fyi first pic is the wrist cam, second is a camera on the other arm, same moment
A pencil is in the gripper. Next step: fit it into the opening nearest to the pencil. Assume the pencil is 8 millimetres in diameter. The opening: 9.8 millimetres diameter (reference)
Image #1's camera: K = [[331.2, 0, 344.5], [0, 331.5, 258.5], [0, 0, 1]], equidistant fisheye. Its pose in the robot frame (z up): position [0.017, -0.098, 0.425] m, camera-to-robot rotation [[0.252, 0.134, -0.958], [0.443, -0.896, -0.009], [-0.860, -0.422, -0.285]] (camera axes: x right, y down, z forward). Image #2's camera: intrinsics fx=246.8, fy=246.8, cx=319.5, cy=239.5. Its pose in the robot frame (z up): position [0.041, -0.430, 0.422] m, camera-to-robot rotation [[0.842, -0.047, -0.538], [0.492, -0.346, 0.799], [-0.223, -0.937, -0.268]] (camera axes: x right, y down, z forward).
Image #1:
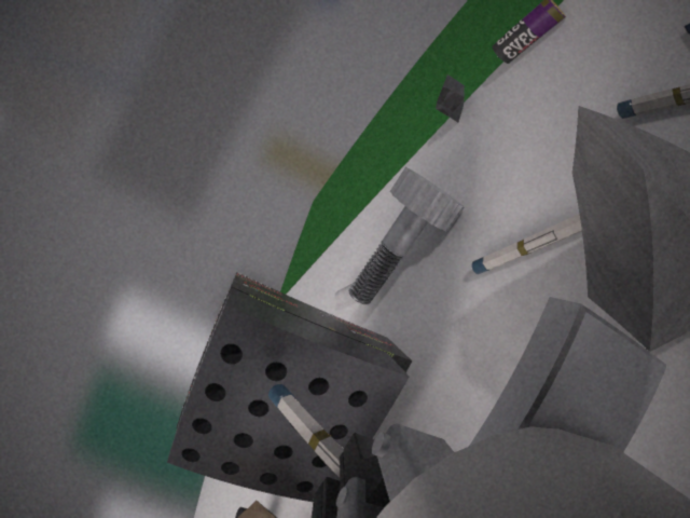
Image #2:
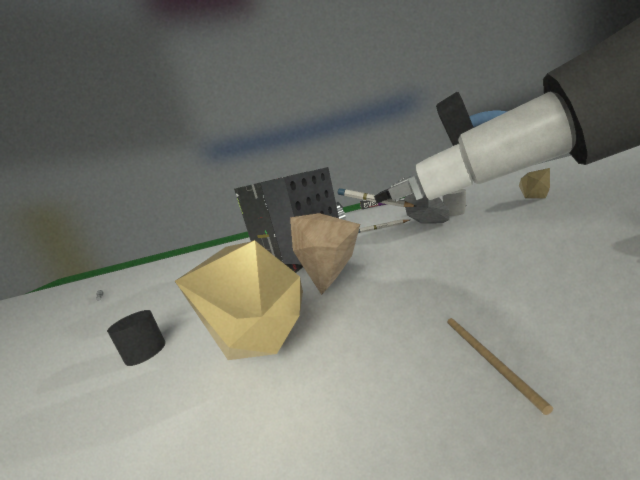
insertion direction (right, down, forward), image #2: [-0.84, 0.05, 0.54]
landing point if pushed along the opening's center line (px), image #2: [326, 193]
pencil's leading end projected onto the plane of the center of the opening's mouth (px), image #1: [274, 371]
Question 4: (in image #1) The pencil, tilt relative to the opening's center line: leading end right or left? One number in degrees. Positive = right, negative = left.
-20
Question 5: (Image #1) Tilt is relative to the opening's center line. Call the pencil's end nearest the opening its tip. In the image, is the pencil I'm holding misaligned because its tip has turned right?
No
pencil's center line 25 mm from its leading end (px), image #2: [358, 195]
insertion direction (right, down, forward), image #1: [-0.25, -0.13, 0.96]
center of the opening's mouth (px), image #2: [326, 193]
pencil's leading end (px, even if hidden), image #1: [276, 391]
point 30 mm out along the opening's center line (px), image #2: [348, 190]
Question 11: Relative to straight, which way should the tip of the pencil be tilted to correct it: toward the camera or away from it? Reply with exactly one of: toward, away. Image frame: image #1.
away
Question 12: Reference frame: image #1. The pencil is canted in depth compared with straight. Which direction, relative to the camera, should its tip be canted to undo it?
Away from the camera
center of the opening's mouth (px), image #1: [276, 371]
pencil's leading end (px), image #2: [338, 191]
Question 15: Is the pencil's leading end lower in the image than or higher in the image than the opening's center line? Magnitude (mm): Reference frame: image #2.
higher, 0.7 mm
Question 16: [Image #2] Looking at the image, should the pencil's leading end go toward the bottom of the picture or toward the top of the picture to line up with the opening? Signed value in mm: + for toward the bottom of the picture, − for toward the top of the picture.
0.7
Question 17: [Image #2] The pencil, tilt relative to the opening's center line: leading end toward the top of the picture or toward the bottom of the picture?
up
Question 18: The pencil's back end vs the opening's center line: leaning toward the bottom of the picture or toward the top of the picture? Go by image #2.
down
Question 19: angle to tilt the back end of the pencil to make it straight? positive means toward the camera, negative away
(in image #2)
+8°
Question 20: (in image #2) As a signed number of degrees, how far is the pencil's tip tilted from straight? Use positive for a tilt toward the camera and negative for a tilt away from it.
+8°
